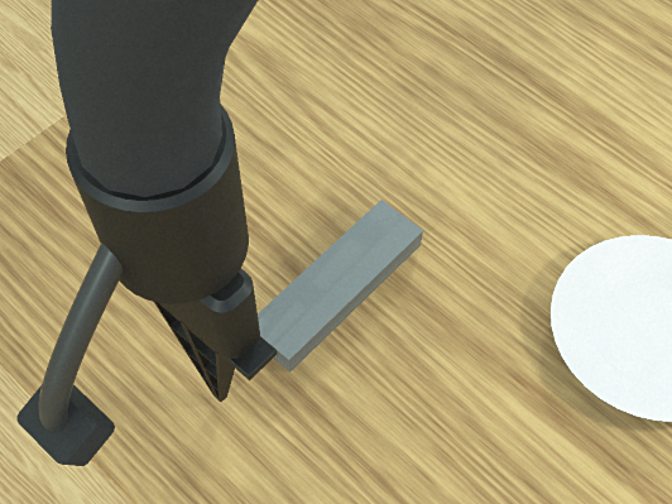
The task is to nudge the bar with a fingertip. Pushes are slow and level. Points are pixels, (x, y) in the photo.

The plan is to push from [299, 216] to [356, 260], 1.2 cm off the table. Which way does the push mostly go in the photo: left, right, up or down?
right

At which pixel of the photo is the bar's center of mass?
[337, 283]

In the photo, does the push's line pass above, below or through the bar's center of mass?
Above it

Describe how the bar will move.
It slides, and turns clockwise by about 15° (seen from above).
